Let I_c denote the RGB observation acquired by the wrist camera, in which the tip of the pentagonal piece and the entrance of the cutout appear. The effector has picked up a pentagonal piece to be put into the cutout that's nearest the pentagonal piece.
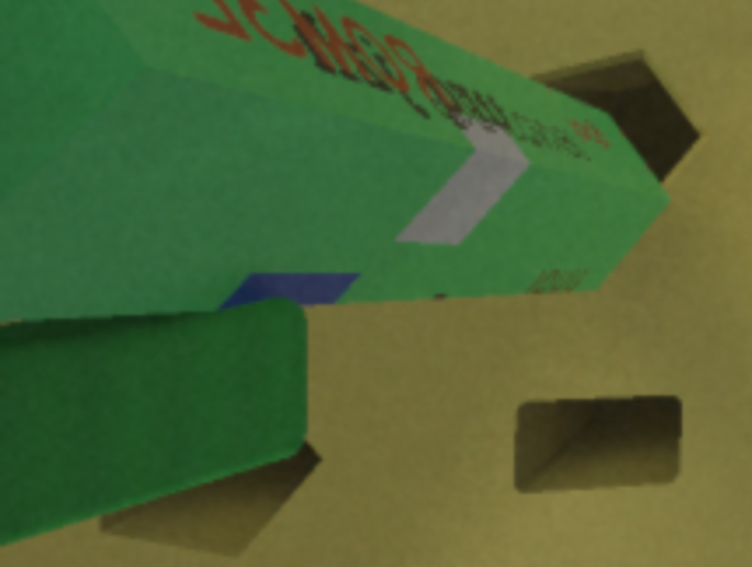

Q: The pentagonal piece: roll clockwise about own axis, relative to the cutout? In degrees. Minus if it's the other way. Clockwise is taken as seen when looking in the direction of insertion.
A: -2

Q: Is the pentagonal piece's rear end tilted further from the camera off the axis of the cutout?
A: Yes

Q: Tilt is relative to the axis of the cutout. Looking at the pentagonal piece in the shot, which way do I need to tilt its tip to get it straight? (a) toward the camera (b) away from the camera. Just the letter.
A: b

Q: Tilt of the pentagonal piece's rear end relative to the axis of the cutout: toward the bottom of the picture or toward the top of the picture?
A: Up

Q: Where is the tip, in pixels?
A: (570, 201)

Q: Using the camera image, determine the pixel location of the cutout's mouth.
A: (609, 134)

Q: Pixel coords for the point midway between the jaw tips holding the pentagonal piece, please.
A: (258, 126)

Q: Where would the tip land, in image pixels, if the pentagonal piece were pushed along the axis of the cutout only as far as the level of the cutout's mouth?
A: (613, 191)

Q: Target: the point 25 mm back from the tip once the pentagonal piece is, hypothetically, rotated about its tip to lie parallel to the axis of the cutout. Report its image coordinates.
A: (453, 228)

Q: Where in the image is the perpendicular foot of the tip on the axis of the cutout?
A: (565, 135)
